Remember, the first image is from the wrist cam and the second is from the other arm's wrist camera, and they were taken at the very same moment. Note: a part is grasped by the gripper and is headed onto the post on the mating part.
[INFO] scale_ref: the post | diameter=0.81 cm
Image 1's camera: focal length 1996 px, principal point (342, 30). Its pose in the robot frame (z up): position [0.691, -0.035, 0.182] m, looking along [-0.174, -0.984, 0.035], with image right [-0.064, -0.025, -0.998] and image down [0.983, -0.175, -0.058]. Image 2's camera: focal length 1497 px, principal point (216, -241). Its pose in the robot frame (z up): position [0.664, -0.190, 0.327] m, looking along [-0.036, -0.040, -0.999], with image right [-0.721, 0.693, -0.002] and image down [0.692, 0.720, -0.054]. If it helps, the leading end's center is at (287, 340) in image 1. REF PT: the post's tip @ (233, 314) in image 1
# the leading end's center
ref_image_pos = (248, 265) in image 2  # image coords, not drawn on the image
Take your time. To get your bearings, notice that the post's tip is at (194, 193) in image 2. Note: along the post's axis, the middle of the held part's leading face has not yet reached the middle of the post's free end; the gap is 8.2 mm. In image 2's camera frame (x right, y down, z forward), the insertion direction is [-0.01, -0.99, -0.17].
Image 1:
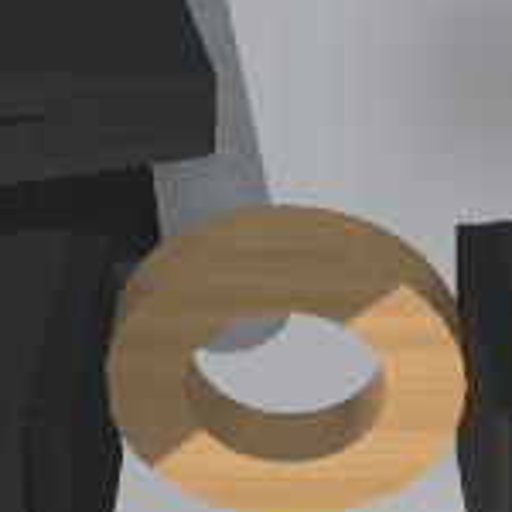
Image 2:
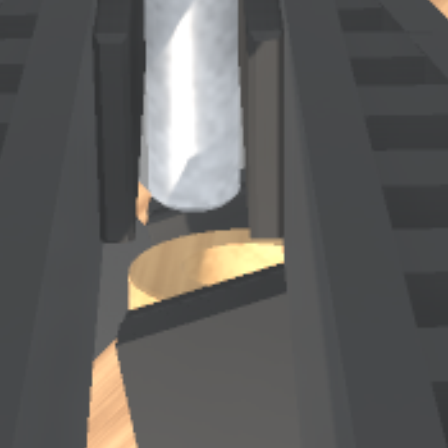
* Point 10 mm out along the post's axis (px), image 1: (252, 419)
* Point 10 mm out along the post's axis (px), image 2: (196, 298)
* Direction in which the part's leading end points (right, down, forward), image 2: [-0.02, -1.00, 0.00]
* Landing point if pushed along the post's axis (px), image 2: (247, 180)
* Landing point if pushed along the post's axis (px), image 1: (270, 257)
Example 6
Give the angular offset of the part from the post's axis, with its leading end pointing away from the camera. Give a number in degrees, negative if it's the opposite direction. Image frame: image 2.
10
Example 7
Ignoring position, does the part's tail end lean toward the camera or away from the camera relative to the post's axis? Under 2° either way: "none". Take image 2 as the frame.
Toward
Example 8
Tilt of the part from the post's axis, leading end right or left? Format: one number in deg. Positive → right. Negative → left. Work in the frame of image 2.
0
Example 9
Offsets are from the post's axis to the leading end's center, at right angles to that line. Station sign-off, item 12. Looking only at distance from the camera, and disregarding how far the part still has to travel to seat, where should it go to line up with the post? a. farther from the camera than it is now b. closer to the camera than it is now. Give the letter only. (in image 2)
b
